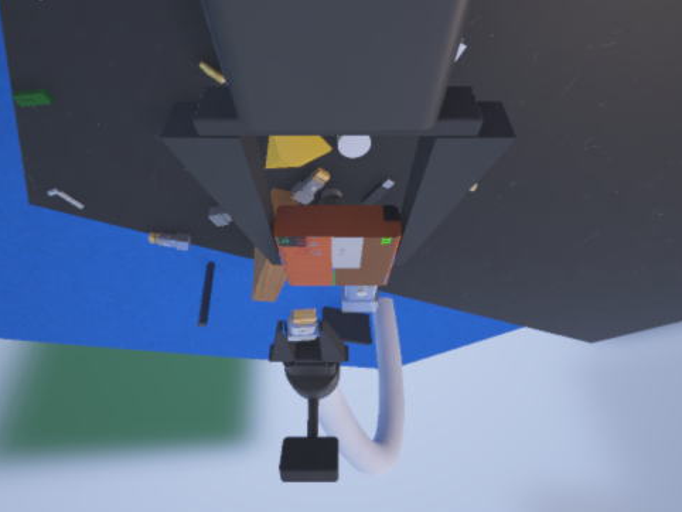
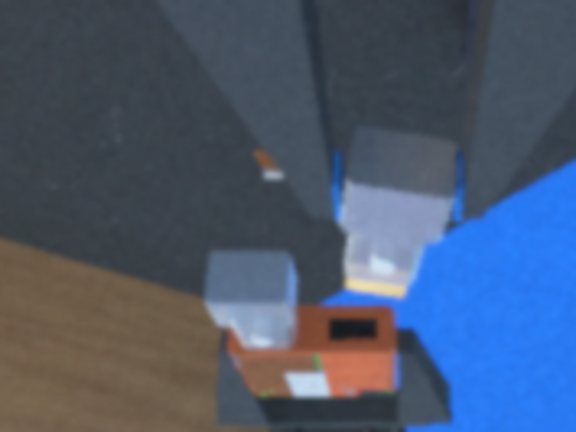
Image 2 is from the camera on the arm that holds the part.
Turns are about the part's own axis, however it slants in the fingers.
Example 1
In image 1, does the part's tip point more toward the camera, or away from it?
toward

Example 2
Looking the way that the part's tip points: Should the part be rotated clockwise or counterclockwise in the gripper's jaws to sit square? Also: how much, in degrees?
counterclockwise, 6°

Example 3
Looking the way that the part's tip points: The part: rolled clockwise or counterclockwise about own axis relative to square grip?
clockwise
